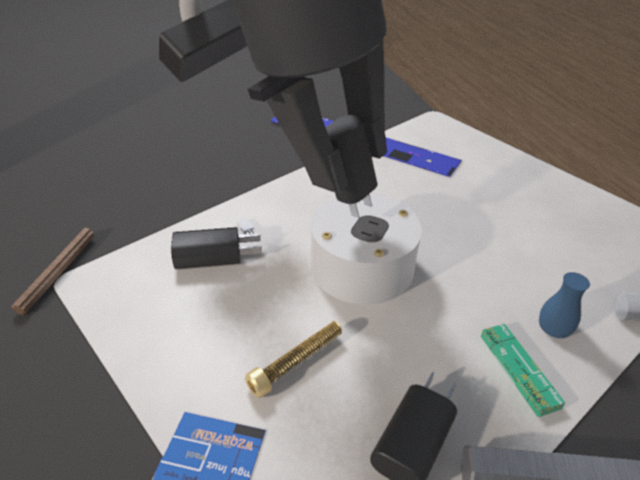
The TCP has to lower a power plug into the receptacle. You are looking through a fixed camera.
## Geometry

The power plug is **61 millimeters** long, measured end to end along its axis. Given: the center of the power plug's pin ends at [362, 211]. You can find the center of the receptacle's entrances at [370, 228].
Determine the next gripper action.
Tilt the power plug's tail end 15° to the right, pivoting on its lower end. Roll it 19° anticlockwise, as seen from its tail end. Shift the power plug 6 mm to the right. Then guide it straight in.
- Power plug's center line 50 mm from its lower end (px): [345, 143]
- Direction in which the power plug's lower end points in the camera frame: [0.24, 0.76, 0.61]
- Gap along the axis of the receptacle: 14 mm
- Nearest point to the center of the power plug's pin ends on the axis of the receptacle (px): [371, 212]
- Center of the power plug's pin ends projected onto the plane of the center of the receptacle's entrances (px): [360, 227]
